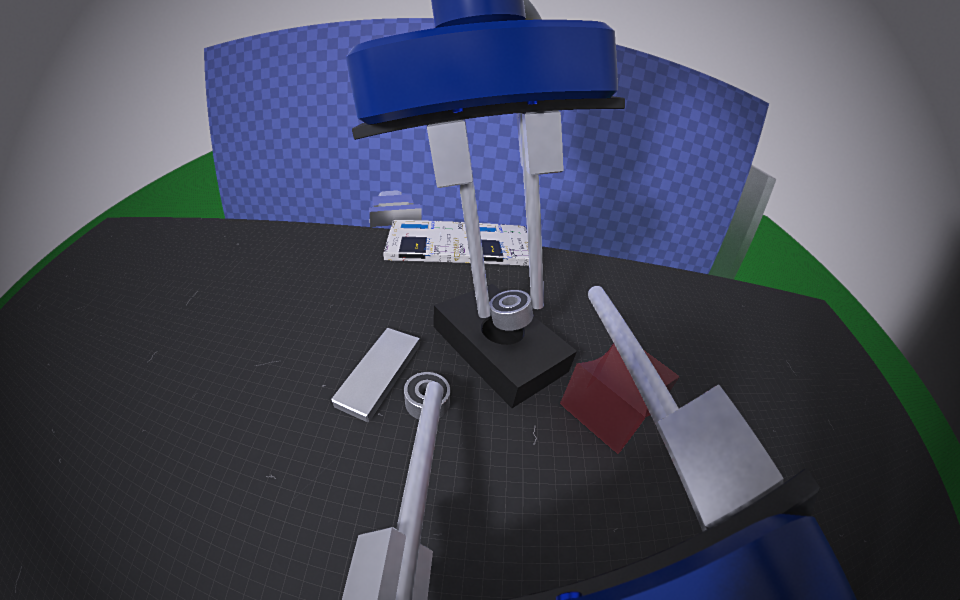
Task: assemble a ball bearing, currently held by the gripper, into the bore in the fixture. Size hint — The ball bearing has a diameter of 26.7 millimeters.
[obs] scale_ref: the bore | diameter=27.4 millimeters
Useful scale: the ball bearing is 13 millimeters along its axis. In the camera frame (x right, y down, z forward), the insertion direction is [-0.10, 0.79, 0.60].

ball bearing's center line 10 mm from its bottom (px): [510, 305]
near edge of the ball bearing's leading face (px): [510, 330]
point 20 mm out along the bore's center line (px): [507, 305]
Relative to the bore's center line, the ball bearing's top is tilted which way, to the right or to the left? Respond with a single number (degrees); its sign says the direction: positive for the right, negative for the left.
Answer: -18
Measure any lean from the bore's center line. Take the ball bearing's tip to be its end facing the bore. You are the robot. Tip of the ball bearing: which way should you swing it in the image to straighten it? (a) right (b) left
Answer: b
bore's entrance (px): [503, 329]
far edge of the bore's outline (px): [505, 316]
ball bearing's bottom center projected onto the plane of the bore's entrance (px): [510, 327]
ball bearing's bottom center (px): [512, 317]
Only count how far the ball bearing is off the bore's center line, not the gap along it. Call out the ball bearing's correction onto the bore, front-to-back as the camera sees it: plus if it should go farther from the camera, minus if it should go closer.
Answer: -3 mm
